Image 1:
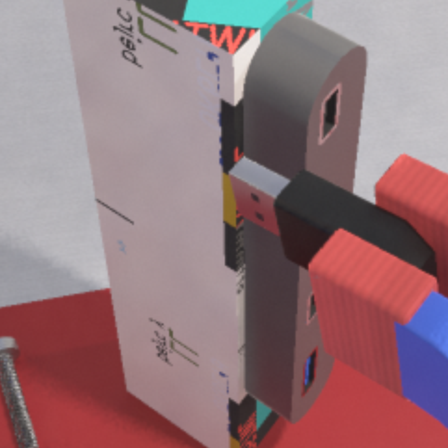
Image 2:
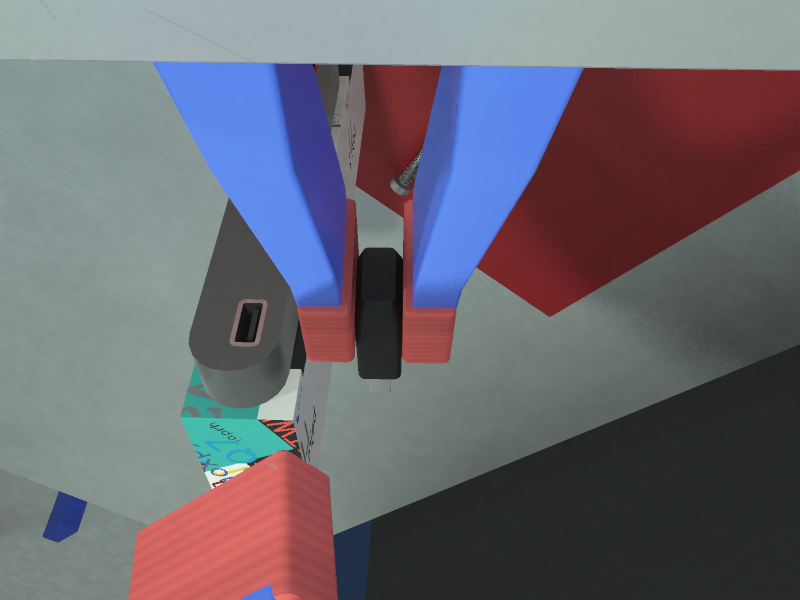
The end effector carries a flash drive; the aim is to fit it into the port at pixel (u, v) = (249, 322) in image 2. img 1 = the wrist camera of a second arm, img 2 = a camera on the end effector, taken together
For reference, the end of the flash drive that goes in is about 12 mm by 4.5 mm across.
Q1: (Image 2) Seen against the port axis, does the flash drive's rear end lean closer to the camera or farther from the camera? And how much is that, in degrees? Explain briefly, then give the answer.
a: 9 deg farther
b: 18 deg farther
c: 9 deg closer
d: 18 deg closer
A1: Leading end at [381, 369]
30 mm back along its center line: [379, 300]
If it were straight, that would be at [374, 281]
The difference has a component of 18.6 px closer to the camera
At about 3.79 px/mm, that's 18.6 / 3.79 = 4.9 mm
Its rear end leans asin(4.9 / 30) = 9° that way, so its leading end points farther from the camera
Answer: c

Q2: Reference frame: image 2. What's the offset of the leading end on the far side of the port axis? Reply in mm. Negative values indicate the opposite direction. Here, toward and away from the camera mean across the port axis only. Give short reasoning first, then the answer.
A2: Image 2: leading end at [381, 369], port at [249, 322]
Image 1: leading end at [240, 185], port at [329, 114]
Let g be the gap along the axis, d the offset away from image 2's camera, and s the offset to the right in image 2
s ≈ 28.8 mm
In image 2 it looks -18.2 mm out along the axis: 0.65 g + 0.75 d - 0.09 s = -18.2
In image 1 it looks -8.0 mm out along the axis: 0.95 g + 0.3 d - 0.11 s = -8.0
Solving: g = 2.0 mm, d = -22.6 mm
Answer: -22.6

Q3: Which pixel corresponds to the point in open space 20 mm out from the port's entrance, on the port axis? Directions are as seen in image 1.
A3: [412, 159]

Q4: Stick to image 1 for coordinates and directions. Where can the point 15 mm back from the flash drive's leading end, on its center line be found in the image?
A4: [306, 220]

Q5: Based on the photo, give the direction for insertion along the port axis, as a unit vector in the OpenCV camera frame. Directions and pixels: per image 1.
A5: [-0.82, -0.43, 0.37]

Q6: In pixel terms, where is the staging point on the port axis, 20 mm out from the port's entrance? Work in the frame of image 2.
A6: [233, 266]

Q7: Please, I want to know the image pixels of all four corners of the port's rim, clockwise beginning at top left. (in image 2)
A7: [243, 302], [263, 303], [254, 342], [234, 342]

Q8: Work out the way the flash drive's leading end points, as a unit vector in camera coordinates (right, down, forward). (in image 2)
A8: [-0.01, 0.52, 0.85]

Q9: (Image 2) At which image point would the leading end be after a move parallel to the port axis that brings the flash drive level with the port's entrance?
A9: [381, 374]

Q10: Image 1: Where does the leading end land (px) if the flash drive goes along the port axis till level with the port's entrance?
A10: [230, 179]

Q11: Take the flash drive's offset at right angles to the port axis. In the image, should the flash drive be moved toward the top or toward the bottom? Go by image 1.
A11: Top
